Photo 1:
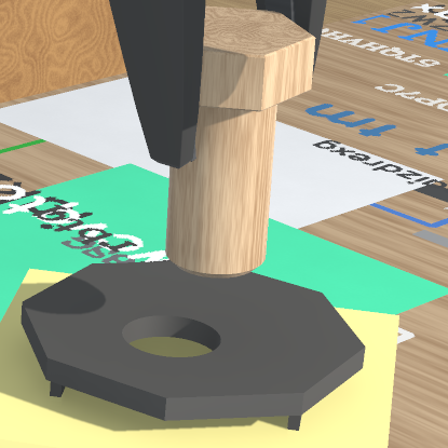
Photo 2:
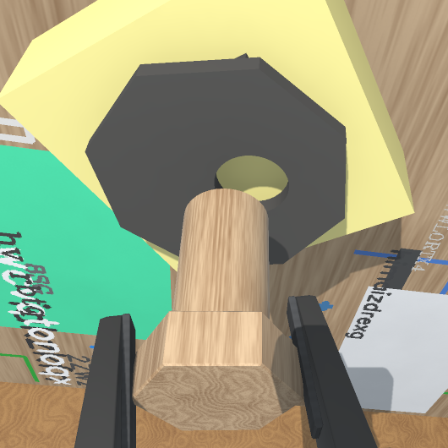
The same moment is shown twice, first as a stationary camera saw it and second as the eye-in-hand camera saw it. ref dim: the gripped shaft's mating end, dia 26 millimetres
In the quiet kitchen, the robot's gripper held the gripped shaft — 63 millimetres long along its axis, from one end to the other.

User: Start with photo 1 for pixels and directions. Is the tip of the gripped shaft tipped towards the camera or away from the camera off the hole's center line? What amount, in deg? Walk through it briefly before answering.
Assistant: If it were straight, the gripped shaft would be seen about 68° from end-on
It's seen about 65° from end-on
Its tail end leans 68 - 65 = 3° towards the camera, so its tip points away from the camera
Answer: away, 3°
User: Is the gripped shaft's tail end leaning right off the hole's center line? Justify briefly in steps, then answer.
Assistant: Tip at (214, 260)
50 mm back along its center line: (226, 79)
If it were straight, that would be at (232, 76)
The difference has a component of 5.5 px left
At about 4.02 px/mm, that's 5.5 / 4.02 = 1.4 mm
Its tail end leans asin(1.4 / 50) = 2° that way, so its tip points right
Answer: no
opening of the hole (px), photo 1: (171, 335)
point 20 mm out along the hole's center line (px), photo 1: (177, 266)
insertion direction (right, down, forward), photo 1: [-0.03, 0.92, 0.39]
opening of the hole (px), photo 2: (251, 185)
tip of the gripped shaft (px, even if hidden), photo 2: (226, 215)
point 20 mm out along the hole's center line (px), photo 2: (248, 227)
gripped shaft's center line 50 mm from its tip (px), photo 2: (219, 354)
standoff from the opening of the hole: 22.3 mm
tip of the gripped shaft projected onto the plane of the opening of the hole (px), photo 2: (232, 168)
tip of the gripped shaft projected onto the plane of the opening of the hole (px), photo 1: (207, 337)
